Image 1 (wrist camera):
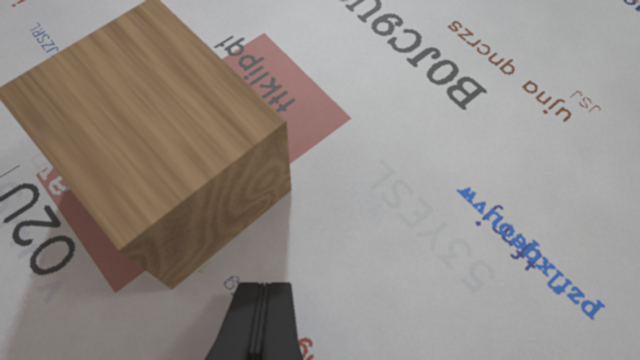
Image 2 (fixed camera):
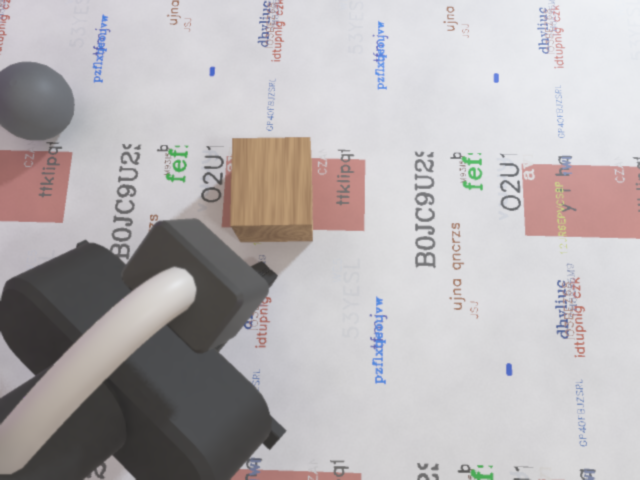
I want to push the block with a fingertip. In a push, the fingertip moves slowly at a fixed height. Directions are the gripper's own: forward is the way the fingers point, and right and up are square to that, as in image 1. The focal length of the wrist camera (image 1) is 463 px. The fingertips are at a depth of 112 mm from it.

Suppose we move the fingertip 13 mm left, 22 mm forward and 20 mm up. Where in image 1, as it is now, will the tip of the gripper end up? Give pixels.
[220, 186]

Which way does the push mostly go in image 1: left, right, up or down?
up

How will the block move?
It slides, and turns counterclockwise by about 10° (seen from above).

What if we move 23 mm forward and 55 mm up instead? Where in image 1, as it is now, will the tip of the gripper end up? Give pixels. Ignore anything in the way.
[266, 52]
